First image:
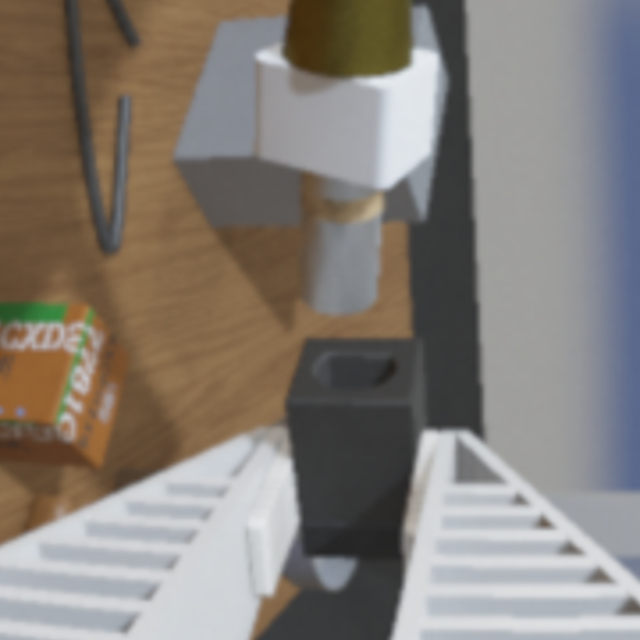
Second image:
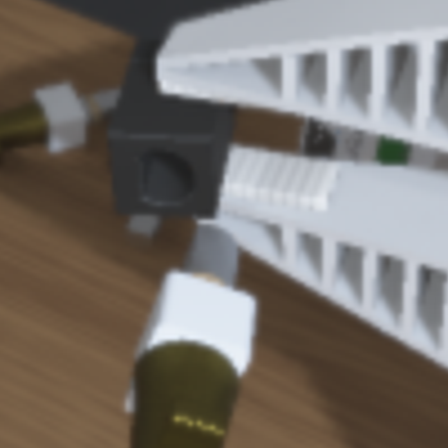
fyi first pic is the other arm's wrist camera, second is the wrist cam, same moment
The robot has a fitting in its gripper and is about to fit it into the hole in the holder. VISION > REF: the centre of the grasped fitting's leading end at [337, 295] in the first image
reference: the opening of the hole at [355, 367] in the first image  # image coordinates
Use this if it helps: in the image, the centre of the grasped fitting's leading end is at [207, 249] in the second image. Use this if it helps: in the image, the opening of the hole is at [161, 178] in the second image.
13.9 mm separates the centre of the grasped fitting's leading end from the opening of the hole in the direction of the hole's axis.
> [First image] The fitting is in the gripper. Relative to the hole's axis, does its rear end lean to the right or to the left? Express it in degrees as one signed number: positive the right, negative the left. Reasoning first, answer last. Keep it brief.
Tip at [337, 295]
20 mm back along its center line: [344, 117]
If it were straight, that would be at [325, 113]
The difference has a component of 19.3 px to the right
At about 10.3 px/mm, that's 19.3 / 10.3 = 1.9 mm
Its rear end leans asin(1.9 / 20) = 5° that way, so its tip points to the left
Final answer: 5
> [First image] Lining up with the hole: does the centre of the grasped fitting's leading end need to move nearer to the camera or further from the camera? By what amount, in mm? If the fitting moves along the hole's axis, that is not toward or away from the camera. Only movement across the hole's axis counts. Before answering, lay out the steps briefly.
The first image: tip at [337, 295], hole at [355, 367]
The second image: tip at [207, 249], hole at [161, 178]
Let g be the gap along the axis, d the offset away from the first image's camera, and s the offset to the right in the first image
s ≈ -1.4 mm
In the first image it looks 7.6 mm out along the axis: 0.85 g + 0.52 d = 7.6
In the second image it looks 8.0 mm across the axis (right is positive): -0.91 d - 0.41 s = 8.0
Solving: g = 13.9 mm, d = -8.2 mm
Final answer: further, 8.2 mm
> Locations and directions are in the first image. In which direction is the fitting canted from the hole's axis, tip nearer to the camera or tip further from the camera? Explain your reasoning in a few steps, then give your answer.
Tip at [337, 295]
20 mm back along its center line: [344, 117]
If it were straight, that would be at [325, 113]
The difference has a component of 4.0 px nearer to the camera
At about 3.36 px/mm, that's 4.0 / 3.36 = 1.2 mm
Its rear end leans asin(1.2 / 20) = 3° that way, so its tip points further from the camera
Final answer: further
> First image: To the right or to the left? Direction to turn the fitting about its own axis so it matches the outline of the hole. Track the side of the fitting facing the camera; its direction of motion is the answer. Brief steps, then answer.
Across its tip, its midline runs from [305, 285] to [370, 305]
Matched to the hole, that would run from [301, 291] to [374, 299]
So it's rolled about 20° to the left
Final answer: right
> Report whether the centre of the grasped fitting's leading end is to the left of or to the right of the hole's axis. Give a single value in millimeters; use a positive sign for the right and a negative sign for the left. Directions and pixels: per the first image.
-1.4
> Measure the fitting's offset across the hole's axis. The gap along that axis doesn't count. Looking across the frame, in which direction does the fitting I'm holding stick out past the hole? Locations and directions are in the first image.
To the left.
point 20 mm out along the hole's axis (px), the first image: [345, 209]
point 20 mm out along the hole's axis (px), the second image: [136, 276]
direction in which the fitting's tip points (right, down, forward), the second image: [0.05, -0.59, 0.80]
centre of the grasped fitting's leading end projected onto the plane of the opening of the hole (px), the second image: [221, 181]
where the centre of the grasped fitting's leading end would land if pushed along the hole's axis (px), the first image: [346, 406]
